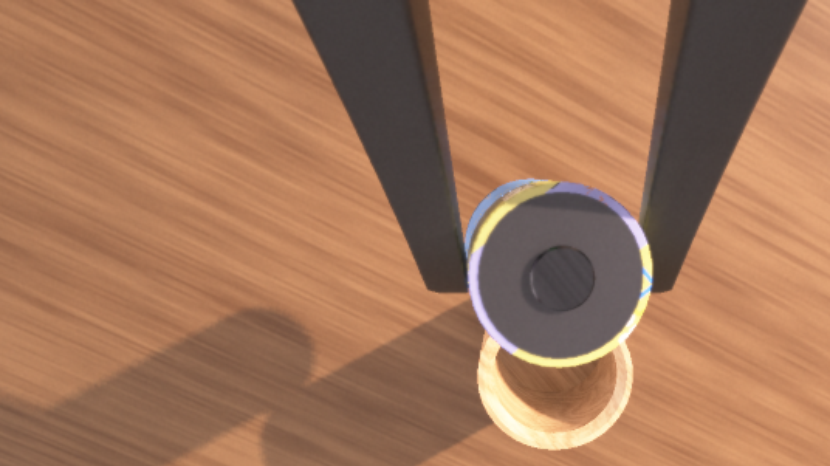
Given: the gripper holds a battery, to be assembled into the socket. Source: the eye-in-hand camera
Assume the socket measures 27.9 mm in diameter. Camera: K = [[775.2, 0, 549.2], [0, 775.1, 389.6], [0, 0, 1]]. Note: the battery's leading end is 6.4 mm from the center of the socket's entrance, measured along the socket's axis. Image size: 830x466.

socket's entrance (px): (555, 377)
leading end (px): (529, 245)
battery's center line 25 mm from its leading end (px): (542, 258)
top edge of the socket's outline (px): (555, 316)
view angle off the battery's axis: 7 degrees
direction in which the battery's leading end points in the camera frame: [-0.11, -0.27, 0.96]
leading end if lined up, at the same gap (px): (556, 386)
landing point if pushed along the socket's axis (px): (529, 241)
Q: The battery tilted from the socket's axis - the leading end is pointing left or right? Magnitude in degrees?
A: 5 degrees left
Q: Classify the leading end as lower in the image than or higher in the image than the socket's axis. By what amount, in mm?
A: 30 mm higher
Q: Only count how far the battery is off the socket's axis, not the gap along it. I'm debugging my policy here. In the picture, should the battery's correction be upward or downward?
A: Downward
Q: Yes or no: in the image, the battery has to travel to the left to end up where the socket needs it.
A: No
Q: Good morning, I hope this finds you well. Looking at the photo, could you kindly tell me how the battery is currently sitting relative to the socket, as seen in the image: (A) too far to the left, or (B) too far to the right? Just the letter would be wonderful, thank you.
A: A
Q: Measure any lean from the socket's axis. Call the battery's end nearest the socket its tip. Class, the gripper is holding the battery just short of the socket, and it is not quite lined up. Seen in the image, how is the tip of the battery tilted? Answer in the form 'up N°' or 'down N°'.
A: down 2°
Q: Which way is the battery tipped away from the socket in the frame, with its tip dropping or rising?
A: dropping
